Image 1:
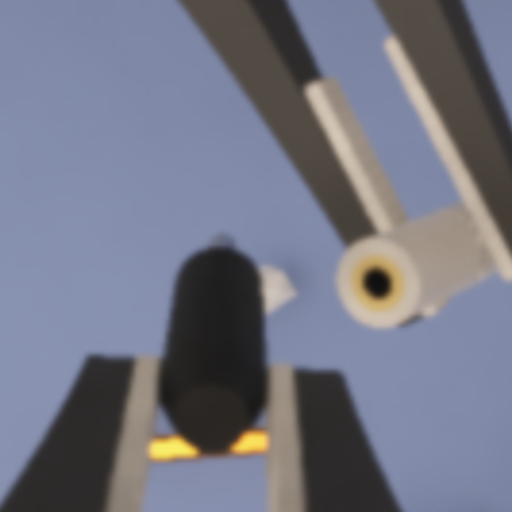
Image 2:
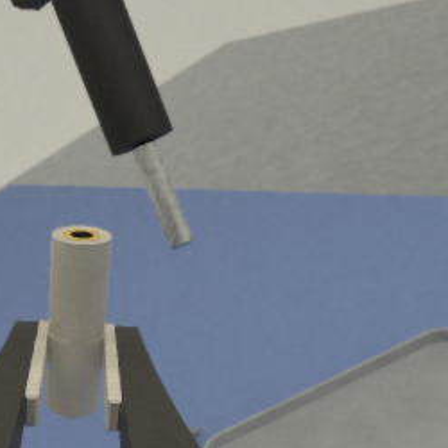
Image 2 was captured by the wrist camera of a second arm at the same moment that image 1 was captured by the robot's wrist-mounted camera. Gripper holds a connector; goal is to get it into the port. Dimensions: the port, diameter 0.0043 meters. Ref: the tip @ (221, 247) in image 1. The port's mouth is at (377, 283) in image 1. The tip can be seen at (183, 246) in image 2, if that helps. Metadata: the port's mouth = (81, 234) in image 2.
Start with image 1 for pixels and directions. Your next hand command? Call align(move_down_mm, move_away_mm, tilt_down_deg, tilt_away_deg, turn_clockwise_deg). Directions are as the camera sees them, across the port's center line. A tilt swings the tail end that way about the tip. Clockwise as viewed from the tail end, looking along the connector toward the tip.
align(11.3, -17.4, -16, 28, 0)
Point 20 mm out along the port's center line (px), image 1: (296, 320)
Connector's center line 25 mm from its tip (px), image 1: (217, 308)
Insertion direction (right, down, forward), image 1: [0.57, -0.25, 0.78]
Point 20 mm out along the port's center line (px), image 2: (88, 122)
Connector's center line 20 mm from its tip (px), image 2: (137, 130)
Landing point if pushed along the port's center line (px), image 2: (180, 263)
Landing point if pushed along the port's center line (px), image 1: (233, 243)
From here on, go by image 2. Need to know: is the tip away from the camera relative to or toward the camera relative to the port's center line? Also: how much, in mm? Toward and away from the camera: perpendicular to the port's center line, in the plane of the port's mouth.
11.2 mm toward
